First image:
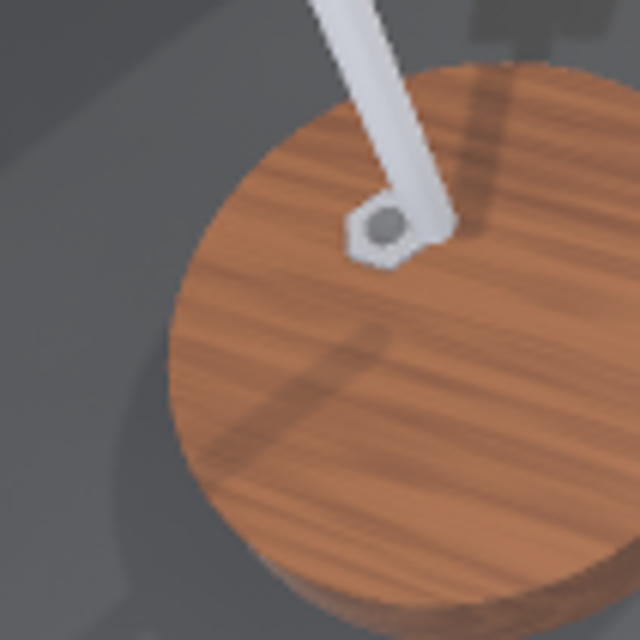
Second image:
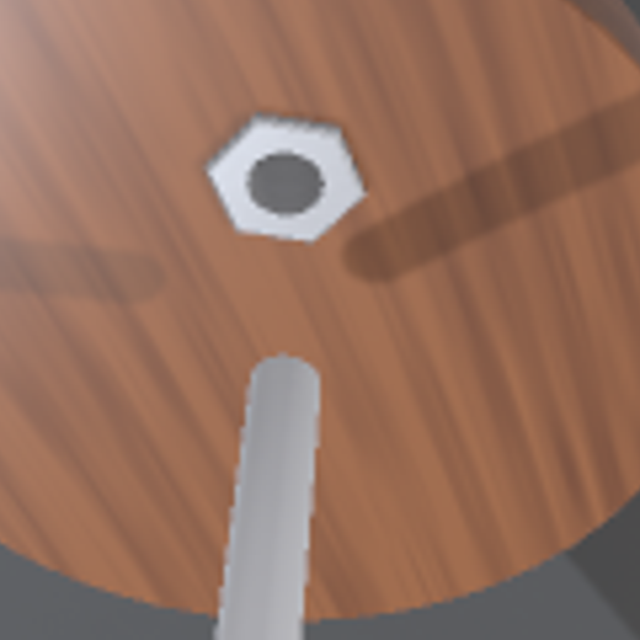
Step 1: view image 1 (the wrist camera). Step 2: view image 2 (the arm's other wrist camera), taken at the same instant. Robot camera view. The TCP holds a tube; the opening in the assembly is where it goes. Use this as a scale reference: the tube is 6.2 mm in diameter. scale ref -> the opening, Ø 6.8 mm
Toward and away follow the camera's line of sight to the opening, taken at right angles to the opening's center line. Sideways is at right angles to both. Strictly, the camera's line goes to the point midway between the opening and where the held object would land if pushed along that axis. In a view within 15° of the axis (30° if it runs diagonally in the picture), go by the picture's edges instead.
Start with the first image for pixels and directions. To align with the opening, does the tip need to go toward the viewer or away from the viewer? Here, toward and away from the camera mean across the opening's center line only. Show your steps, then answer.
The first image: tip at [434, 225], opening at [386, 226]
The second image: tip at [285, 383], opening at [285, 184]
Let g be the gap along the axis, d the offset away from the first image's camera, and s the offset to the right in the first image
s ≈ 6.3 mm
In the first image it looks -2.6 mm out along the axis: 0.61 g + 0.8 d - 0.02 s = -2.6
In the second image it looks 18.0 mm out along the axis: 0.51 g - 0.81 d + 0.3 s = 18.0
Solving: g = 12.1 mm, d = -12.3 mm
Final answer: away
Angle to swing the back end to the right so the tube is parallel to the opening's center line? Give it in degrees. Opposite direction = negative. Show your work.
Tip at [434, 225]
30 mm back along its center line: [374, 83]
If it were straight, that would be at [381, 84]
The difference has a component of 6.1 px to the left
At about 8.49 px/mm, that's 6.1 / 8.49 = 0.7 mm
Its back end leans asin(0.7 / 30) = 1° that way, so its tip points to the right
Final answer: 1
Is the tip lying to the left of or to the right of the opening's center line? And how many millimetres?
right, 6.3 mm
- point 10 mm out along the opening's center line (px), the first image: [369, 186]
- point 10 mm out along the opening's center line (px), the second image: [279, 243]
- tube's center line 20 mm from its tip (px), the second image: [269, 533]
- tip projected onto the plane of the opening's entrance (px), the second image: [291, 305]
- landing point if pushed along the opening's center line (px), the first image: [451, 272]
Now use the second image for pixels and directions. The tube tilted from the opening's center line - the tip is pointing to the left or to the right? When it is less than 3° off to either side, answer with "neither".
neither
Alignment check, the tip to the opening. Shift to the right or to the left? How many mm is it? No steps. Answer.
left, 1.5 mm
